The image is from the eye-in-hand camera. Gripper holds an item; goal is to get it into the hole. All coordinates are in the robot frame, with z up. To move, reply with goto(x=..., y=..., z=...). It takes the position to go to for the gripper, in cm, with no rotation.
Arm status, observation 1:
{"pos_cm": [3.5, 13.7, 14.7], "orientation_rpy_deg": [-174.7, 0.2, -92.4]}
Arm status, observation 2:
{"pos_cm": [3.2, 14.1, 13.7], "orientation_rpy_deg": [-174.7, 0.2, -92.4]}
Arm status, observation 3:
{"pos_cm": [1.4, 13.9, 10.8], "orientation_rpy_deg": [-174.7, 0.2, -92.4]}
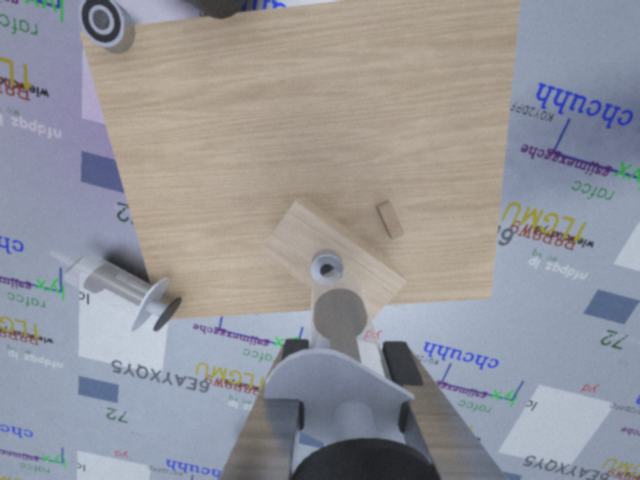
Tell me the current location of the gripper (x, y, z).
[1.4, 13.9, 10.8]

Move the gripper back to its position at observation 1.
goto(x=3.5, y=13.7, z=14.7)

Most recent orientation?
[-174.7, 0.2, -92.4]

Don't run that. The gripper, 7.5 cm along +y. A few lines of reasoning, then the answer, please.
Now at [1.4, 13.9, 10.8]
Move by [0.0, 7.5, 0.0]
x: 1.4 + 0.0 = 1.4
y: 13.9 + 7.5 = 21.4
z: 10.8 + 0.0 = 10.8
Final answer: goto(x=1.4, y=21.4, z=10.8)
